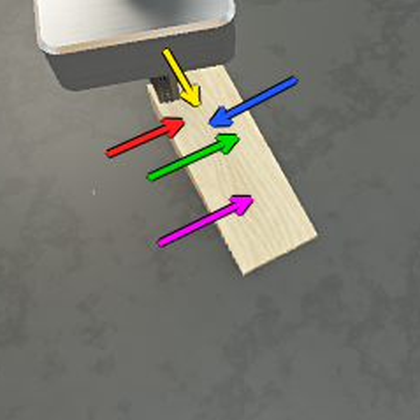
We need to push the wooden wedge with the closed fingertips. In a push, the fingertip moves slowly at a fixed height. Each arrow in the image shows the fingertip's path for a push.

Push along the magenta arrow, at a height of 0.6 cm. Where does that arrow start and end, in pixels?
From (160, 242) to (248, 199)

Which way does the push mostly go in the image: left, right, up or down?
right

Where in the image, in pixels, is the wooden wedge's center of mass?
(217, 141)

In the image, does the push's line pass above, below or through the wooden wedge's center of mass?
Below it

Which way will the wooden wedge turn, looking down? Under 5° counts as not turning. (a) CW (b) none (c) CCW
c
